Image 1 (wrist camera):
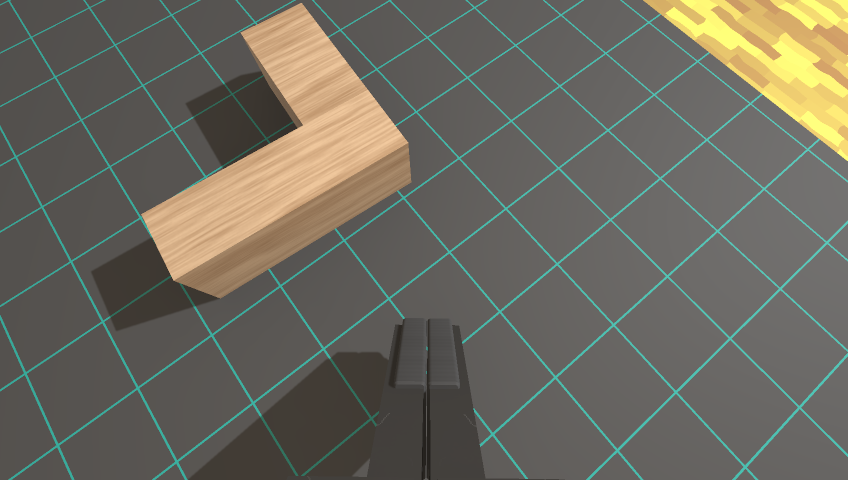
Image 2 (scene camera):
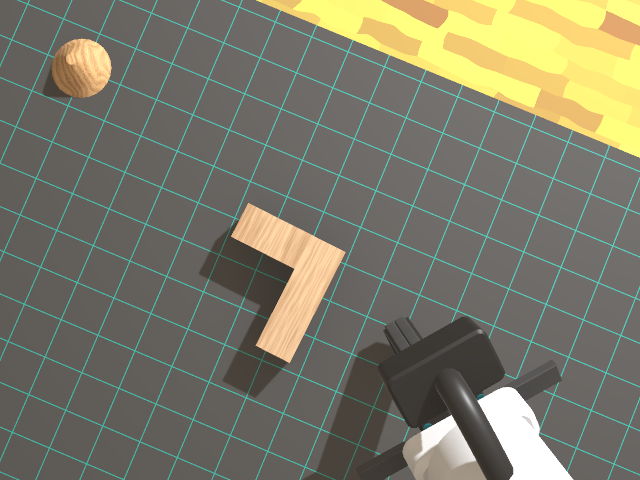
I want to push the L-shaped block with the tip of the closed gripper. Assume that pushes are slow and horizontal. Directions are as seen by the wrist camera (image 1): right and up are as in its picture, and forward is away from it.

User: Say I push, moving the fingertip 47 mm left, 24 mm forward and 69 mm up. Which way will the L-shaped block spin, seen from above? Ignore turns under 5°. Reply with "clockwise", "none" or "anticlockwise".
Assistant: none

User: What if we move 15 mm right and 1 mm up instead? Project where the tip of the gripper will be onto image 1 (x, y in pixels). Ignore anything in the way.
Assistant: [476, 352]

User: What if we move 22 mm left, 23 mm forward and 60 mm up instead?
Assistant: [365, 172]

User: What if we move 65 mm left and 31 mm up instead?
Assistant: [215, 254]

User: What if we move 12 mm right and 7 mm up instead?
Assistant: [464, 334]
